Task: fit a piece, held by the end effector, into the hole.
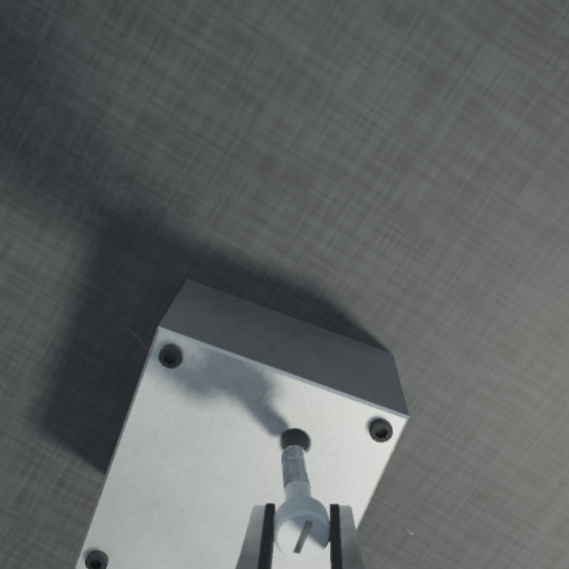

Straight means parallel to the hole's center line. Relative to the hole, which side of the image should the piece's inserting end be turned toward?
Right
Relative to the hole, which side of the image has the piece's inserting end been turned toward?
Left
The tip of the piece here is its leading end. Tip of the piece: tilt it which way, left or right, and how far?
6° to the right
